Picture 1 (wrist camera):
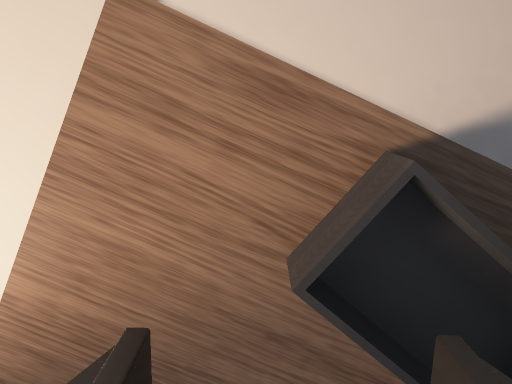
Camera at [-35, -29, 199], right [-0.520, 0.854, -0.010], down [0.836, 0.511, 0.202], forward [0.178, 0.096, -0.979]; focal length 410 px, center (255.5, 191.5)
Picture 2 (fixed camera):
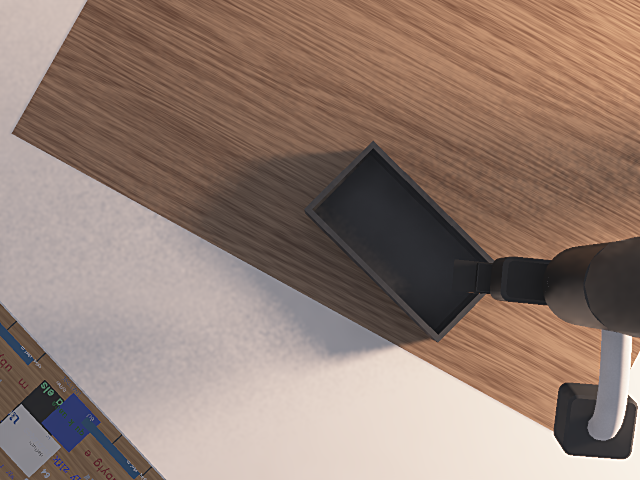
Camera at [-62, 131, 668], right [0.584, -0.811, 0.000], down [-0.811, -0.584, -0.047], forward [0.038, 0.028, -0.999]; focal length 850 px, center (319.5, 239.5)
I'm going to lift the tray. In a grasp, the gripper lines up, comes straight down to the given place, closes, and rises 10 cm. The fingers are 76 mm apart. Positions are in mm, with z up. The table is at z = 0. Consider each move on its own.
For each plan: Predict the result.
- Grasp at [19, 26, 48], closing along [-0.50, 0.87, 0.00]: The fingers miss it, and close on air.
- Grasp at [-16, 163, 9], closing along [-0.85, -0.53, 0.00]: It slips out as the fingers close.
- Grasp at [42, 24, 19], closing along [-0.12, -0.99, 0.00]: The fingers miss it, and close on air.
